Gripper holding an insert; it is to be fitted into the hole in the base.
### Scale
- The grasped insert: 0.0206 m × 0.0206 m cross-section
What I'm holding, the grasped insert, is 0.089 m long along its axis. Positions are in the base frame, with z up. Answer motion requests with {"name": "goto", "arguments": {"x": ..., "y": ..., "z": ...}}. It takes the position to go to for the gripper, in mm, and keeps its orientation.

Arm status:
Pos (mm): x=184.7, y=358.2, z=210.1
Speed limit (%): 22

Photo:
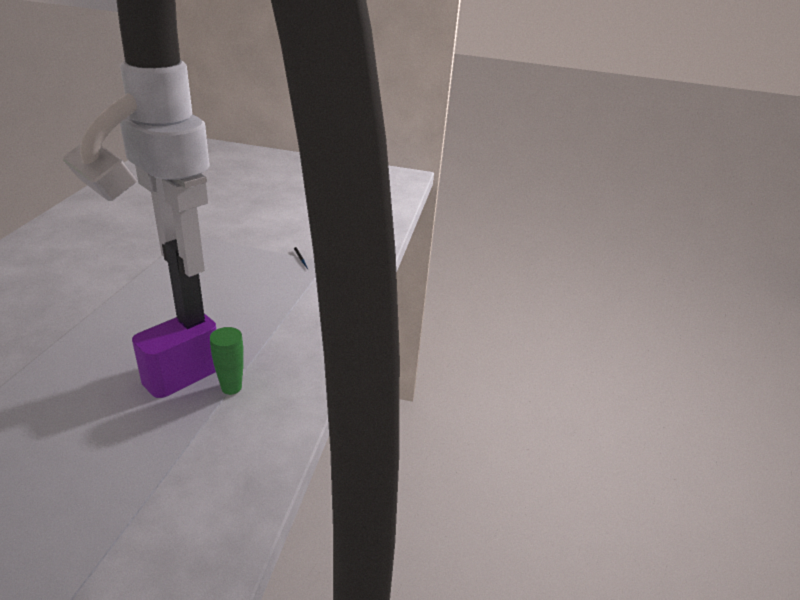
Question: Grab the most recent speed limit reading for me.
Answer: 22%
